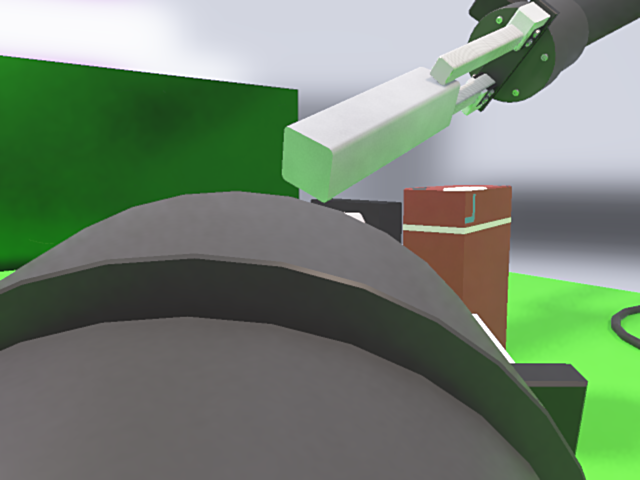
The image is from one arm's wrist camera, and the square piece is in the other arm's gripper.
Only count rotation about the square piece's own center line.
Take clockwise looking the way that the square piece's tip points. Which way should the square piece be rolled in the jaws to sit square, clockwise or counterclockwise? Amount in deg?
20 deg counterclockwise
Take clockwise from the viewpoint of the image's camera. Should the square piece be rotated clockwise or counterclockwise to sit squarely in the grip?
clockwise
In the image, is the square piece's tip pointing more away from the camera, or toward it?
toward
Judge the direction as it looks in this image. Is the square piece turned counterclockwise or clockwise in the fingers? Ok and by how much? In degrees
20 deg counterclockwise
